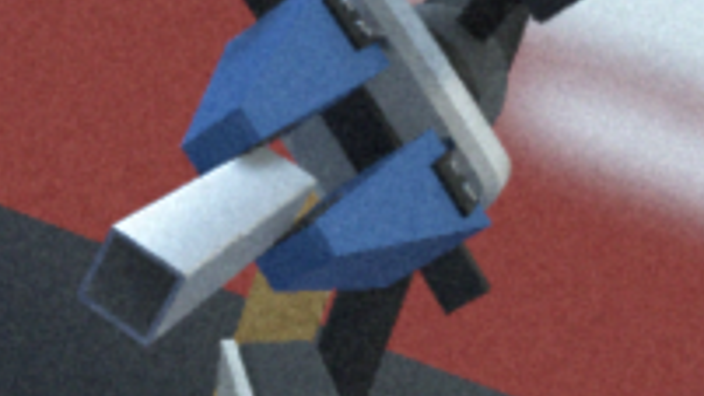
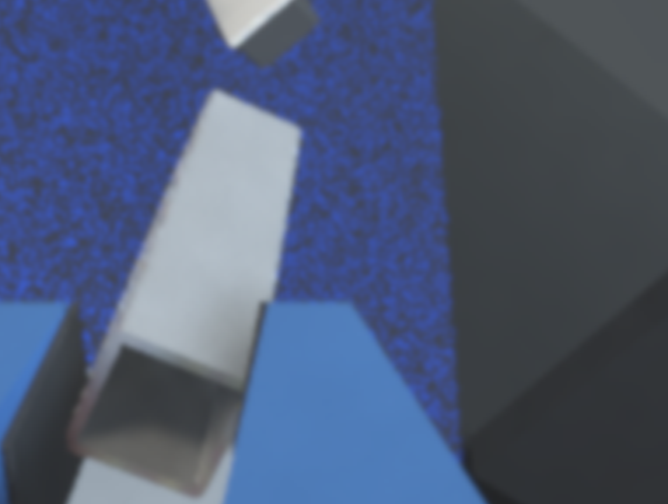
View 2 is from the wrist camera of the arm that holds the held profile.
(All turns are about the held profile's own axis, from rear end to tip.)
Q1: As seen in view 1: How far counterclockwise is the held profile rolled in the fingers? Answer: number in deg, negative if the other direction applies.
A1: 26

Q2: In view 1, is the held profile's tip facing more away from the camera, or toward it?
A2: toward

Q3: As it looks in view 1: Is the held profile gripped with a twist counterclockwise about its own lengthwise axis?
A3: yes
